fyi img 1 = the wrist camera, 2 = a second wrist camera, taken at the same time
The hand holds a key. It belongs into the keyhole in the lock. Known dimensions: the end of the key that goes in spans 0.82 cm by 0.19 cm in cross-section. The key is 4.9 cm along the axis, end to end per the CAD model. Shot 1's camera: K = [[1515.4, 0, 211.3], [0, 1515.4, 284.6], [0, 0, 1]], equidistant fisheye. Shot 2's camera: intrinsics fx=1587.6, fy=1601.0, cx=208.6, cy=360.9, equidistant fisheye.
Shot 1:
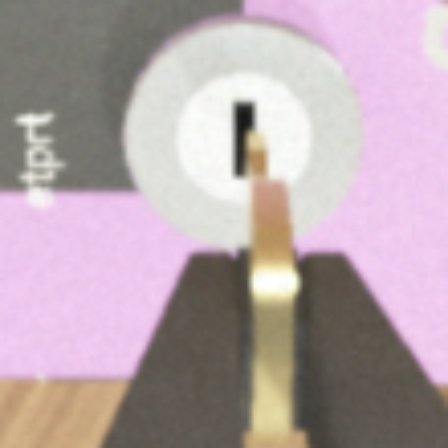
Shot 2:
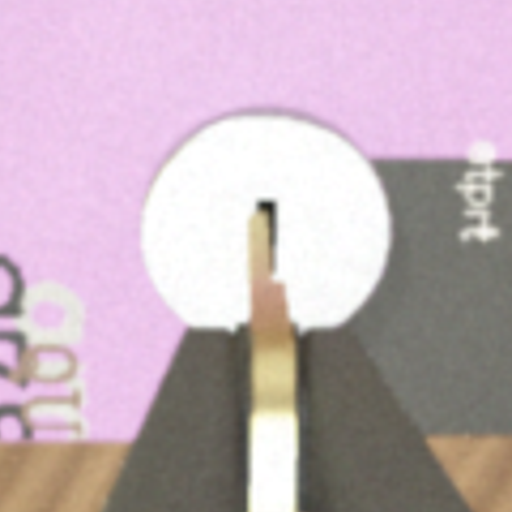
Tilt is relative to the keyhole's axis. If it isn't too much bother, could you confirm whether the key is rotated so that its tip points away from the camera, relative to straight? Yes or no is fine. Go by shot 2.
Yes
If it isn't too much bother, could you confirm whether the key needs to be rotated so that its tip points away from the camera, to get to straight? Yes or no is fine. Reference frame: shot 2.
No
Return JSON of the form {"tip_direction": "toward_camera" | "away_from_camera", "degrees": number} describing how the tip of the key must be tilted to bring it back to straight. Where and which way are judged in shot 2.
{"tip_direction": "toward_camera", "degrees": 4}
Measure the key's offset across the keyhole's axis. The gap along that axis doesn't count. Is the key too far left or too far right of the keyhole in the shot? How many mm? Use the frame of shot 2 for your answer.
Left, 1.2 mm
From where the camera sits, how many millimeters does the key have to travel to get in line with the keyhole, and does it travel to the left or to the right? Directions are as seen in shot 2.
1.2 mm, to the right
